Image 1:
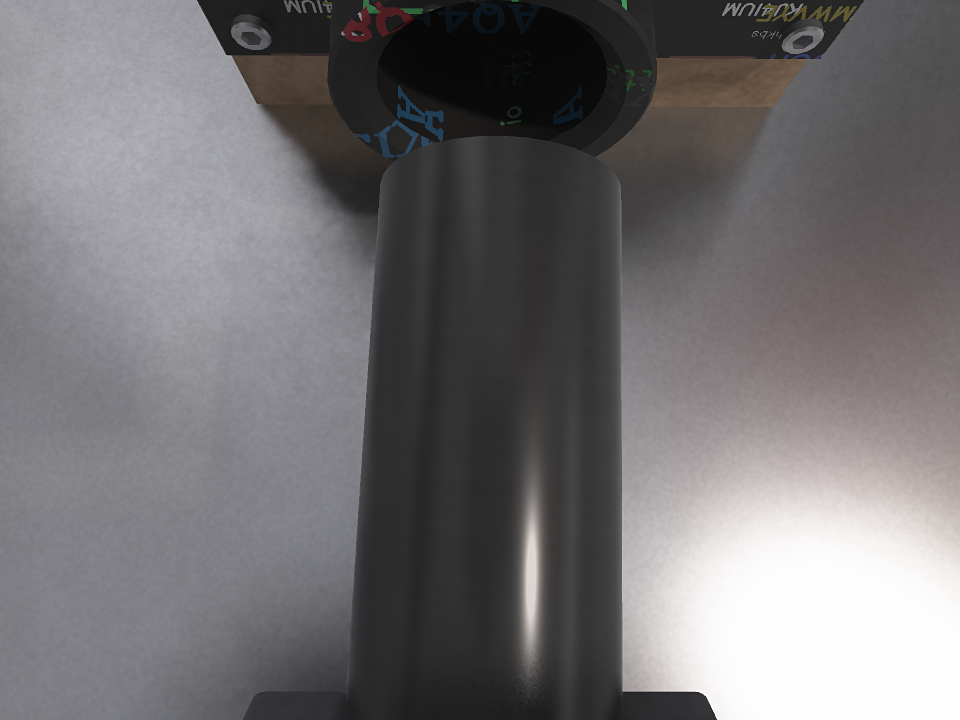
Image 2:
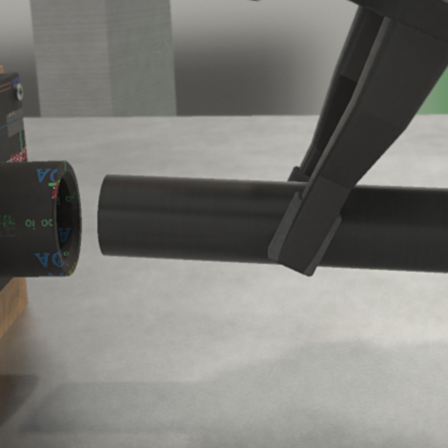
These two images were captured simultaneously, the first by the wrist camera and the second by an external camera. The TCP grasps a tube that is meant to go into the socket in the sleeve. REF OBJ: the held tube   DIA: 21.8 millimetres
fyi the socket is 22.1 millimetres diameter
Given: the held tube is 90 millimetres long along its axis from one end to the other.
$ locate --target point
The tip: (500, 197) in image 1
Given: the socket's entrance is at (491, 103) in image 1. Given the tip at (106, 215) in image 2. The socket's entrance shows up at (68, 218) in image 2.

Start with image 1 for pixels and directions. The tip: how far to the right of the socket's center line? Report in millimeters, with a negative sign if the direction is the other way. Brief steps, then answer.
Tip at (500, 197), socket at (491, 103)
Gap along the axis ≈ 10.2 mm
Pushed straight in, it lands at (499, 100)
Its miss has a component of 7.7 px right
Scale that way ≈ 10.41 px/mm
Offset = 7.7 / 10.41 = 0.7 mm
So: 0.7
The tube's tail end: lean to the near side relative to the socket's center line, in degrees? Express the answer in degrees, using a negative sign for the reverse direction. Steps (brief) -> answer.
If it were straight, the tube would be seen about 62° from end-on
It's seen about 66° from end-on
Its tail end leans 66 - 62 = 4° to the far side, so its tip points to the near side
So: -4
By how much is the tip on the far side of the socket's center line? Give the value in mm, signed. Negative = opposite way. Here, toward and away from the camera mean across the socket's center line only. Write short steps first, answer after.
Image 1: tip at (500, 197), socket at (491, 103)
Image 2: tip at (106, 215), socket at (68, 218)
Let g be the gap along the axis, d the offset away from image 1's camera, and s the offset to the right in image 1
s ≈ 0.7 mm
In image 1 it looks 8.0 mm out along the axis: 0.81 g + 0.58 d = 8.0
In image 2 it looks -0.7 mm across the axis (down is positive): 0.96 d - 0.28 s = -0.7
Solving: g = 10.3 mm, d = -0.5 mm
So: -0.5
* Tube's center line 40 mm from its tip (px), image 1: (484, 660)
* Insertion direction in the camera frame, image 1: [0.00, -0.97, 0.24]
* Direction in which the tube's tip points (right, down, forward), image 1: [0.04, -0.98, 0.17]
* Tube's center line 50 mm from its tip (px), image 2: (295, 223)
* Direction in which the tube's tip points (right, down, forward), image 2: [-0.99, -0.05, 0.11]
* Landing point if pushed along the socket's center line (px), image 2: (69, 216)
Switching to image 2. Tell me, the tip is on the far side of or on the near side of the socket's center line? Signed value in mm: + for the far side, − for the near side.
0.6
